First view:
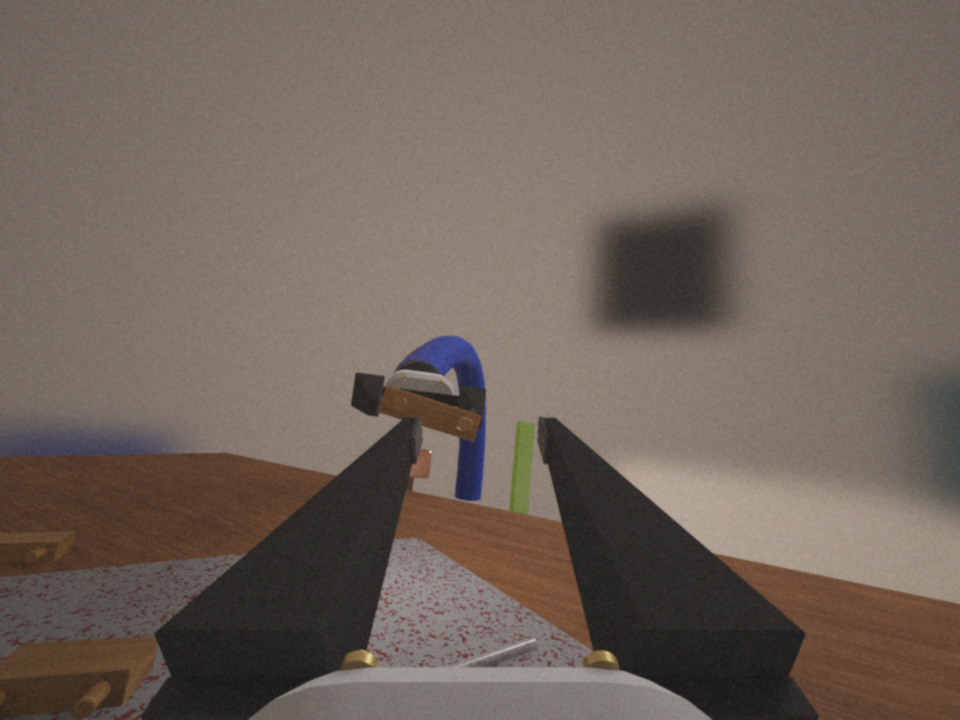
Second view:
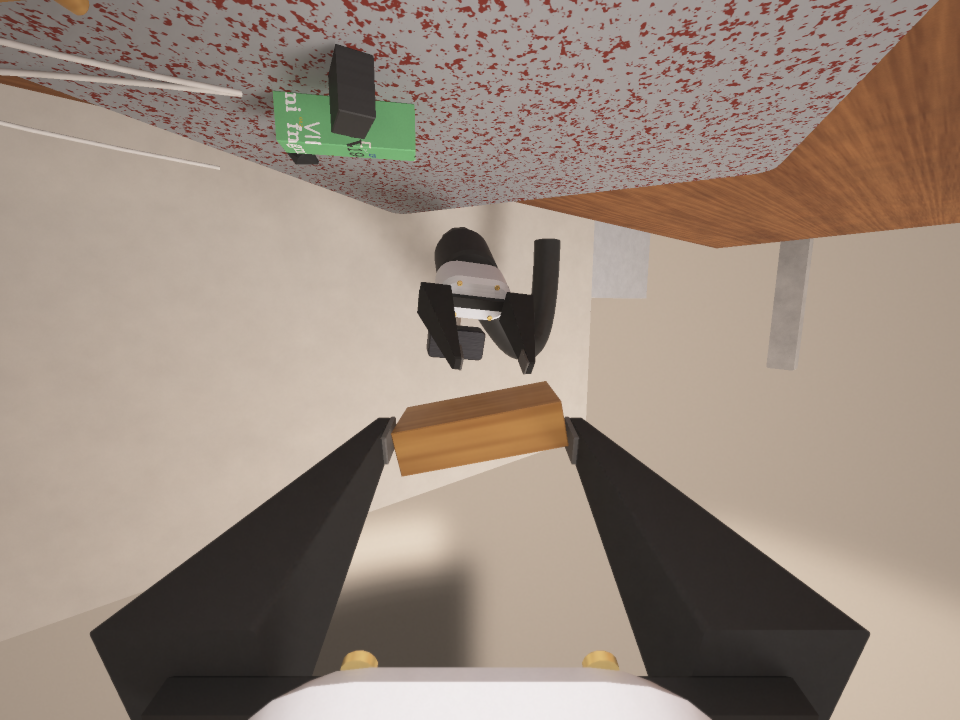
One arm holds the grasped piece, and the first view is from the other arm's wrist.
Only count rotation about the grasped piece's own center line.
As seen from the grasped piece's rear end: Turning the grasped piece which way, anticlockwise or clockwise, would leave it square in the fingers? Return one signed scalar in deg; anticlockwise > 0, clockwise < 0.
-11.1
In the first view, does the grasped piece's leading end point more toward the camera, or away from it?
Toward
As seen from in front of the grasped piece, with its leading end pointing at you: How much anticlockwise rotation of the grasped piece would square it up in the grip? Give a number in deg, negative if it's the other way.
11.1
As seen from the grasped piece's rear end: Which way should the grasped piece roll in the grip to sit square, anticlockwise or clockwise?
Clockwise
